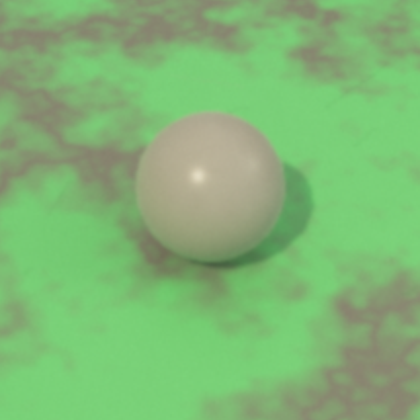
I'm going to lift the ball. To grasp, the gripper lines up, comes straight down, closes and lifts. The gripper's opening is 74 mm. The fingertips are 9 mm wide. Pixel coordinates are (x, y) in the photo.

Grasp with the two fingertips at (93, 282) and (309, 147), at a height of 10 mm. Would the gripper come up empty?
No.
